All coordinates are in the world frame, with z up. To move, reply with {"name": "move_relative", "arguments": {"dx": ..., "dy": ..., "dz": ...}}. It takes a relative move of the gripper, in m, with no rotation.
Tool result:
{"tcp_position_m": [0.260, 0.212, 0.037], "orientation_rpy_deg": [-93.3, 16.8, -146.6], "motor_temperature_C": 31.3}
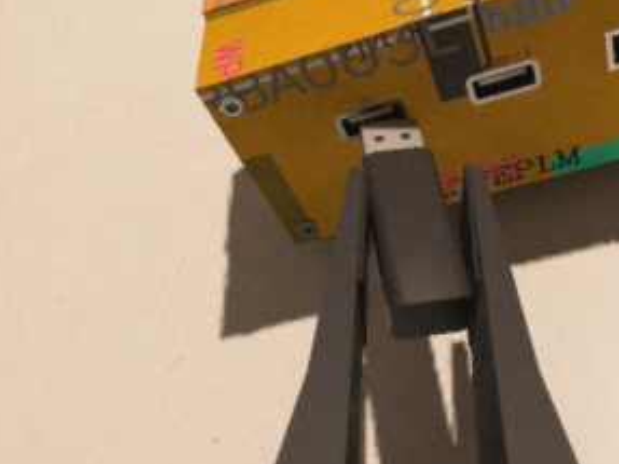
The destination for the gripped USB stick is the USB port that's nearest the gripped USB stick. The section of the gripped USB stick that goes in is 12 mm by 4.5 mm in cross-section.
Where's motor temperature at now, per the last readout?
31.3 C
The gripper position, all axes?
[0.260, 0.212, 0.037]
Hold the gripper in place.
{"name": "move_relative", "arguments": {"dx": 0.000, "dy": 0.000, "dz": 0.000}}
